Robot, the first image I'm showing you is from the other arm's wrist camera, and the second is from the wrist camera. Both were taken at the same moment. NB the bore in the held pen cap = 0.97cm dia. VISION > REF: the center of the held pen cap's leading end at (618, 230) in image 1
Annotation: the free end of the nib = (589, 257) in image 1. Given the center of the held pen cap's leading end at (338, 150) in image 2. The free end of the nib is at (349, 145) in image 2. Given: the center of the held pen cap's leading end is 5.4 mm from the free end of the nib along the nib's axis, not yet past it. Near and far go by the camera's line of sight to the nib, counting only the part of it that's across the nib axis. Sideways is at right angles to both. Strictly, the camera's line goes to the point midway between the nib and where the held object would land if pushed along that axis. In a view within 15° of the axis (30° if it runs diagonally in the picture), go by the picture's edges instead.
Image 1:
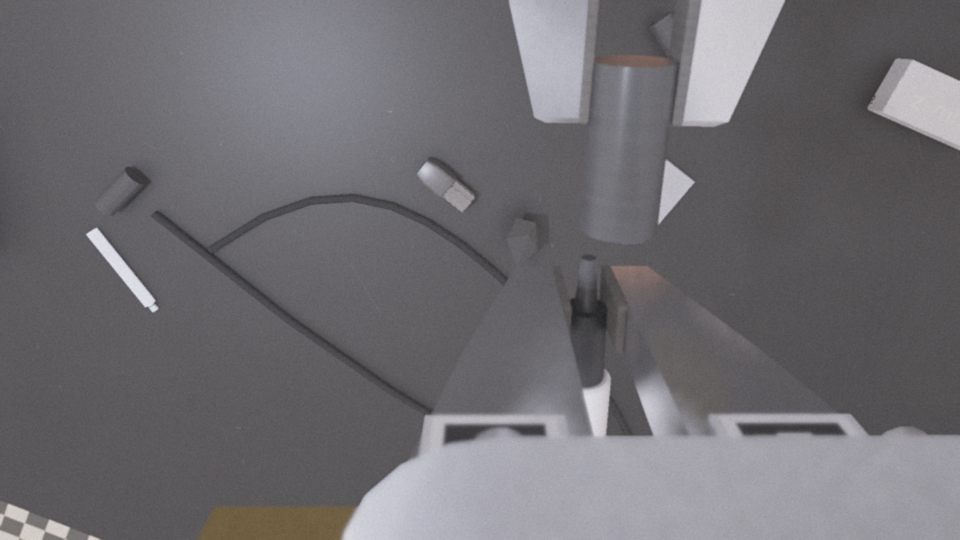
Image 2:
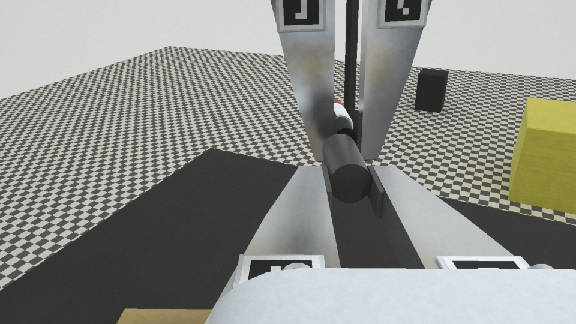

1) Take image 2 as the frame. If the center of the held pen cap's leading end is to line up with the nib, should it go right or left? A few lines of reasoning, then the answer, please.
Leading end at (338, 150), nib at (349, 145)
Gap along the axis ≈ 5.4 mm
Pushed straight on, it lands at (337, 145)
Its miss has a component of 11.1 px left
Scale that way ≈ 2.64 px/mm
Offset = 11.1 / 2.64 = 4.2 mm
Answer: Right
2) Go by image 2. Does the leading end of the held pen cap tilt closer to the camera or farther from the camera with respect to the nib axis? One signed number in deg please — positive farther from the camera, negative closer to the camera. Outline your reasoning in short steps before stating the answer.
If it were straight, the held pen cap would be seen about 22° from end-on
It's seen about 22° from end-on
Its back end leans 22 - 22 = 0°
Answer: 0
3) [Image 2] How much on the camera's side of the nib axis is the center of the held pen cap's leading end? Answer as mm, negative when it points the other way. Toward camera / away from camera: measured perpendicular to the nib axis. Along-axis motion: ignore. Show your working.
Image 2: leading end at (338, 150), nib at (349, 145)
Image 1: leading end at (618, 230), nib at (589, 257)
Let g be the gap along the axis, d the offset away from image 2's camera, and s the offset to the right in image 2
s ≈ -4.2 mm
In image 2 it looks -0.1 mm out along the axis: 0.37 g + 0.93 d + 0.03 s = -0.1
In image 1 it looks 5.1 mm out along the axis: 0.91 g + 0.36 d - 0.22 s = 5.1
Solving: g = 5.4 mm, d = -2.1 mm
Answer: +2.1
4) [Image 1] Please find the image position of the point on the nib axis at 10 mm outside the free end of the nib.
(592, 204)
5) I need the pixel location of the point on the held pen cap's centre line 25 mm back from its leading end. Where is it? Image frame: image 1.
(632, 82)
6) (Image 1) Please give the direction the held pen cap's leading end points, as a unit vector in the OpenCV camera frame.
[0.00, 0.90, 0.43]
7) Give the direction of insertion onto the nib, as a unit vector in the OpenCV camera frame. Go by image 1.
[0.01, 0.90, 0.44]
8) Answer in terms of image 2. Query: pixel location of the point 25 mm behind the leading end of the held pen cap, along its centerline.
(349, 179)
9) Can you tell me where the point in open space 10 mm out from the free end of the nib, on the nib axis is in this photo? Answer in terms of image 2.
(353, 155)
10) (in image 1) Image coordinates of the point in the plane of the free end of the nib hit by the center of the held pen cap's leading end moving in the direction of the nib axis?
(615, 258)
